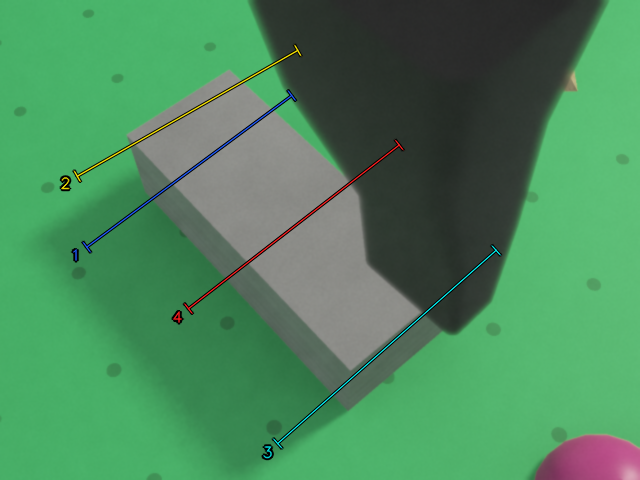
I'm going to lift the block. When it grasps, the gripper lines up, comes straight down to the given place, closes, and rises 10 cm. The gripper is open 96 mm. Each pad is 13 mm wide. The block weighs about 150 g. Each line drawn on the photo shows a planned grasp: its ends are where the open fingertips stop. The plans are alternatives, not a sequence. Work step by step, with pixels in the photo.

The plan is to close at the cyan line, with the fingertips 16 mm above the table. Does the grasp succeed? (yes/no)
Open fingertips: (277, 443) and (496, 250)
Way in: clear.
The fingers overlap it by 18 mm from their tips.
Width at the pads: 43 mm
Once gripped, the pads press on it head-on.
Weight: about 150 g
Center of mass: (285, 231), 53 mm horizontally from the middle of where it's gripped
The pads can hold that.
Answer: yes

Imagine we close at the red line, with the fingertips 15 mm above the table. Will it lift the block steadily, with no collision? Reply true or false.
Open fingertips: (188, 308) and (399, 145)
Way in: clear.
The fingers overlap it by 19 mm from their tips.
Width at the pads: 43 mm
Once gripped, the pads press on it head-on.
Weight: about 150 g
Center of mass: (285, 231), 1 mm horizontally from the middle of where it's gripped
The pads can hold that.
Answer: true
